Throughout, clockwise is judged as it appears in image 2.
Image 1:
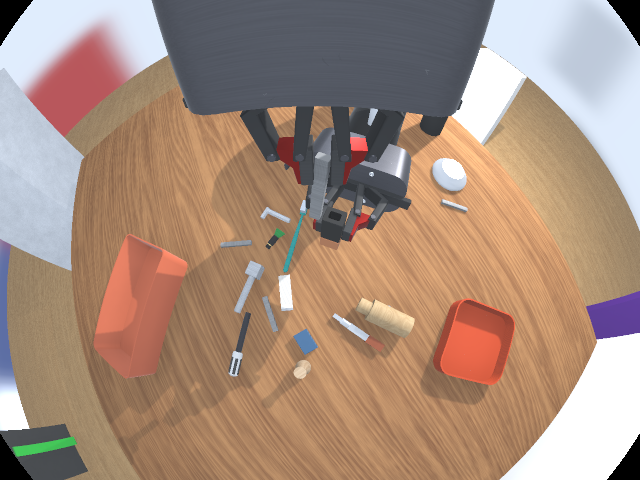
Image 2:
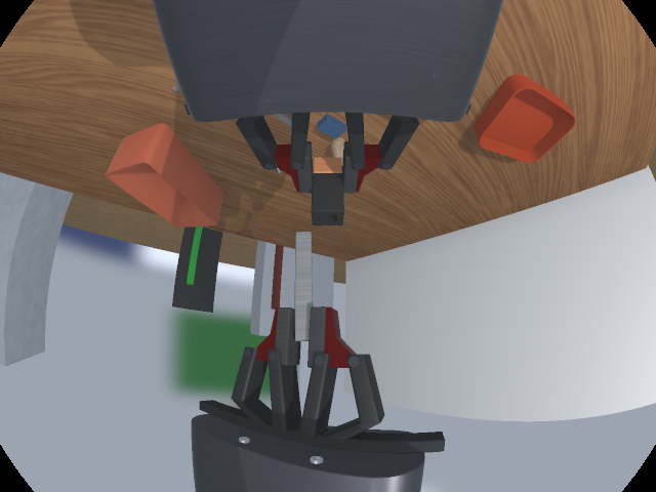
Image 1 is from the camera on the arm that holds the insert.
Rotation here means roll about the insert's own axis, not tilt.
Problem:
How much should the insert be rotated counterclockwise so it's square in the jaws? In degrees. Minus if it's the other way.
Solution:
21

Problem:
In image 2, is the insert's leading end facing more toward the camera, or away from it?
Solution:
away

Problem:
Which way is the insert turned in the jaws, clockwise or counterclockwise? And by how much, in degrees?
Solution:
clockwise, 21°
